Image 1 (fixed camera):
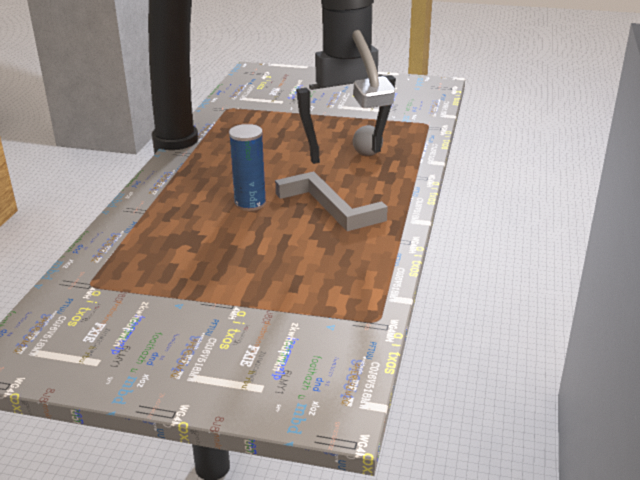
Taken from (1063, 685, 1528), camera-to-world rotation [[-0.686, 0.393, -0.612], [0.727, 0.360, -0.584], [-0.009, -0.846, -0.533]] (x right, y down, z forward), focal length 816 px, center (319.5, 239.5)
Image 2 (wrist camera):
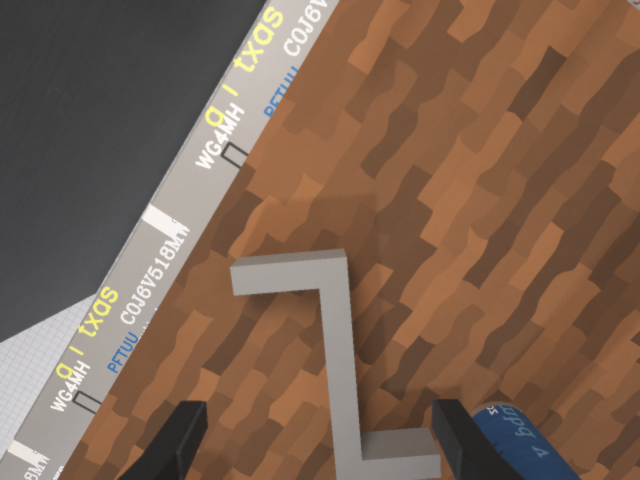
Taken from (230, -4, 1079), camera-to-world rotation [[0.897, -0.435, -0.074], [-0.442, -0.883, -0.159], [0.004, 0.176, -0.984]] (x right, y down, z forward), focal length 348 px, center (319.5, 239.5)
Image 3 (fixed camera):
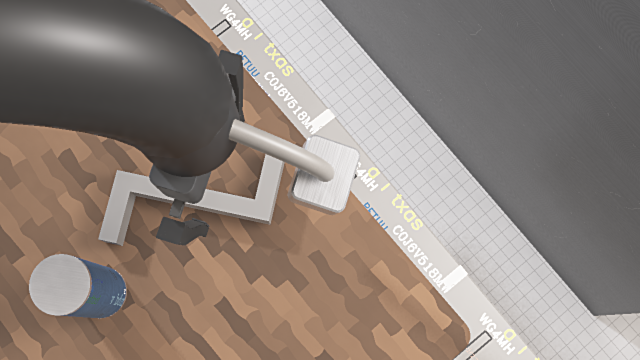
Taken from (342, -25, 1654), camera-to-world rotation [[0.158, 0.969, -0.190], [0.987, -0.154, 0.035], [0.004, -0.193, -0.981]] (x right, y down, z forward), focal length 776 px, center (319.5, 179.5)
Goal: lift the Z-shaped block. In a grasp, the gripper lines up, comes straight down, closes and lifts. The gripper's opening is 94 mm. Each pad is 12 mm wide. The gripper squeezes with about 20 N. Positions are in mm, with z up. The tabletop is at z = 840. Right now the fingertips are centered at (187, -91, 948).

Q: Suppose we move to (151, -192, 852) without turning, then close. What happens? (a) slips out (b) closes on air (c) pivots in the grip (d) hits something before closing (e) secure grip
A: d
